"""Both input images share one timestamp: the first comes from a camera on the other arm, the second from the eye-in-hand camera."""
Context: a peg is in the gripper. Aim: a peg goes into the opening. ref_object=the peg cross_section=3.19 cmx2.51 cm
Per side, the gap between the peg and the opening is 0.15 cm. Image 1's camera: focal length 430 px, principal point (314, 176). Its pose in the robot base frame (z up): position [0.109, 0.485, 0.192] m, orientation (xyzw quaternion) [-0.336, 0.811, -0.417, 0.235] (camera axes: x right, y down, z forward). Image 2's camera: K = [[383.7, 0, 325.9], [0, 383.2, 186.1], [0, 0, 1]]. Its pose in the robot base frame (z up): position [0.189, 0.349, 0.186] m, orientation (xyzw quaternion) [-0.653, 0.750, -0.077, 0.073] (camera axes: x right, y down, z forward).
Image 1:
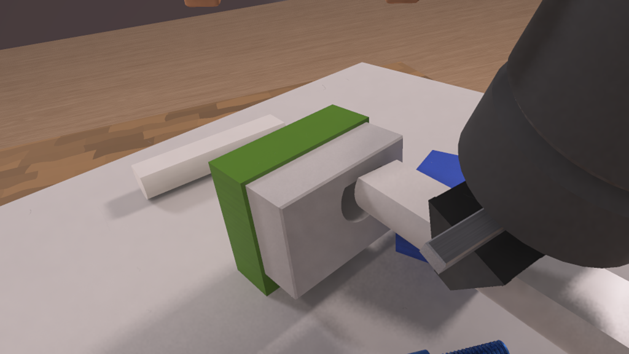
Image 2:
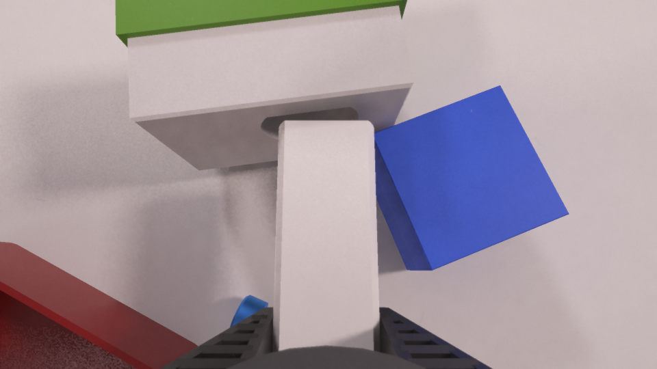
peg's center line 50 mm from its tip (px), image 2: (326, 283)
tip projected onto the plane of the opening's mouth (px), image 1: (370, 179)
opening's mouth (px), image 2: (310, 124)
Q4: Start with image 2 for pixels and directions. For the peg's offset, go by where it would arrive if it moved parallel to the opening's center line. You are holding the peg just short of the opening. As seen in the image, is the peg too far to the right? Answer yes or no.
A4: Yes
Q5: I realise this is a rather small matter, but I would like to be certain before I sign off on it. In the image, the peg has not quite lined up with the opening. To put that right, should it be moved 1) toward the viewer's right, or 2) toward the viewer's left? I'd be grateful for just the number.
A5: 2
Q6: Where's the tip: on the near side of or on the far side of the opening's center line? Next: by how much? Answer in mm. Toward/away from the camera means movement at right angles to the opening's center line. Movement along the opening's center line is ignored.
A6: near side, 6 mm
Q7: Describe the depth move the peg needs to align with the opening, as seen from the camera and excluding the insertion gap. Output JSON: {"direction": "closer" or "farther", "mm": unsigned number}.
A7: {"direction": "farther", "mm": 6}
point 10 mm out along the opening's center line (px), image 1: (378, 200)
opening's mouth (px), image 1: (364, 192)
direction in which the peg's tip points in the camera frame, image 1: [-0.56, -0.39, 0.73]
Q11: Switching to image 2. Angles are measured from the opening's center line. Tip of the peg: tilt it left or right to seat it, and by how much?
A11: Left by 7°
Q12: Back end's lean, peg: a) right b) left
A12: b
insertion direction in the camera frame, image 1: [-0.66, -0.35, 0.67]
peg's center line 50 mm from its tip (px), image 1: (453, 229)
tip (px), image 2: (326, 130)
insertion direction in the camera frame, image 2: [-0.13, -0.97, 0.21]
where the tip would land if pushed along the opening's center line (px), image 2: (324, 115)
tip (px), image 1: (378, 183)
